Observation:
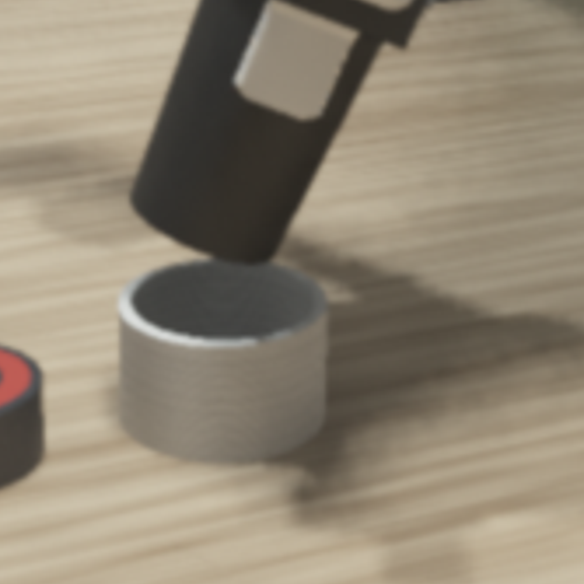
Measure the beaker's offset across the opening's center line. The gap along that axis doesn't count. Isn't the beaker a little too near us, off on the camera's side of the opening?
No
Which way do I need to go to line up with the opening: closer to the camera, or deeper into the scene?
Closer to the camera.
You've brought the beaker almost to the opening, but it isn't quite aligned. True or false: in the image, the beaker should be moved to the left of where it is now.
False
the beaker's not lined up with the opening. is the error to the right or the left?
to the left
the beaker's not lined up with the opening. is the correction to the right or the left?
to the right
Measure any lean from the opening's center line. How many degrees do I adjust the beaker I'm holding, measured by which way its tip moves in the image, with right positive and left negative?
21°
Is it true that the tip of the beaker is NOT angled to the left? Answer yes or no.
no
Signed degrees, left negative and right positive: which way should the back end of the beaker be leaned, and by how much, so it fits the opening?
-21°
